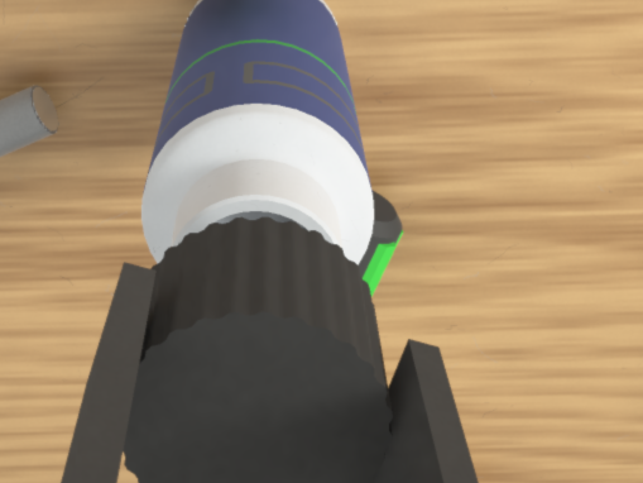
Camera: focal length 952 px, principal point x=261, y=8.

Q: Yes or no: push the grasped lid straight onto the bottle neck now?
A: Yes. It's lined up and straight, so slide it straight on.
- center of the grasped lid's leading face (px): x=255, y=320
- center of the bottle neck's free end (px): x=256, y=275
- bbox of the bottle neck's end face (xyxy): [171, 200, 340, 345]
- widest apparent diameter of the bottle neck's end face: 170 px
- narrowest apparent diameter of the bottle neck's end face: 145 px
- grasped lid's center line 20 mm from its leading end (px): x=253, y=413
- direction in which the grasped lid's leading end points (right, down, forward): [0.01, -0.33, 0.95]
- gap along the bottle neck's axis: 13 mm
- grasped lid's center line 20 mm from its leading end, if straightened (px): x=253, y=413
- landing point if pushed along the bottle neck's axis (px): x=256, y=273
